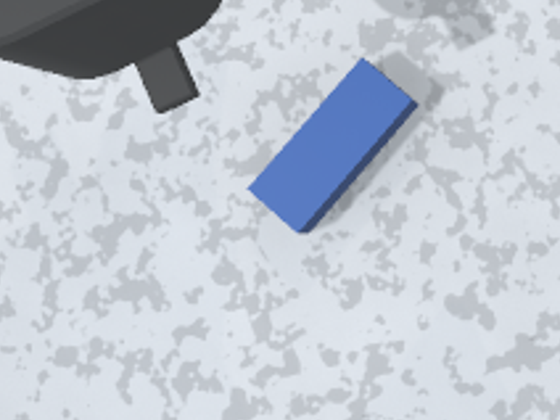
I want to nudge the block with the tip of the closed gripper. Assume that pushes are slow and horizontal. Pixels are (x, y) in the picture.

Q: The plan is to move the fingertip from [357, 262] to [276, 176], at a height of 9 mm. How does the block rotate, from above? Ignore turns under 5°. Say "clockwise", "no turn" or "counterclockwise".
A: clockwise
